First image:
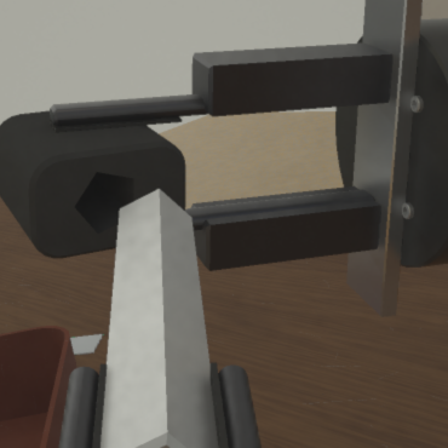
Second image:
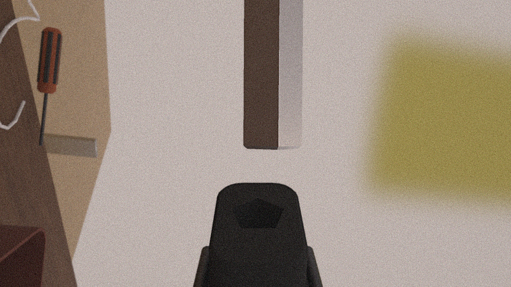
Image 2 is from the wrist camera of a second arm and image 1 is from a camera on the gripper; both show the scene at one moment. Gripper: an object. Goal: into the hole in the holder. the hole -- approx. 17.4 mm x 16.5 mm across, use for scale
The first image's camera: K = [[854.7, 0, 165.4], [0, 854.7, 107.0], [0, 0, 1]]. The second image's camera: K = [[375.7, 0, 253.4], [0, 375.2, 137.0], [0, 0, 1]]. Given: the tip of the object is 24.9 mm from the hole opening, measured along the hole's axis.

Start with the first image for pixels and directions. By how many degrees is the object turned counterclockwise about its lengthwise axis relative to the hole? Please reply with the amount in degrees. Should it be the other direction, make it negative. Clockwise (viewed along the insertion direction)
-26
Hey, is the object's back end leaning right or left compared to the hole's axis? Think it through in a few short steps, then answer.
Tip at x=154, y=222
50 mm back along its center line: x=156, y=332
If it were straight, that would be at x=260, y=321
The difference has a component of 97.7 px left
At about 5.03 px/mm, that's 97.7 / 5.03 = 19.4 mm
Its back end leans asin(19.4 / 50) = 23° that way, so its tip points right
So: Left
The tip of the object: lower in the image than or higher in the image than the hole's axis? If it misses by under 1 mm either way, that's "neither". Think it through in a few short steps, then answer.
Tip at x=154, y=222, hole at x=107, y=201
Gap along the axis ≈ 24.9 mm
Pushed straight in, it lands at x=116, y=187
Its miss has a component of 12.7 px up in the image
Scale that way ≈ 3.56 px/mm
Offset = 12.7 / 3.56 = 3.6 mm
So: Higher
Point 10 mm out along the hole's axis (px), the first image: x=121, y=215
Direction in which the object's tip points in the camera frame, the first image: [-0.02, -0.27, 0.96]
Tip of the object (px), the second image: x=270, y=148
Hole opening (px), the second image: x=257, y=213
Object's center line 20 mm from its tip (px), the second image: x=271, y=79
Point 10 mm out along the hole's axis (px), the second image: x=258, y=187
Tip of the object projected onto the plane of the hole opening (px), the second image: x=269, y=218
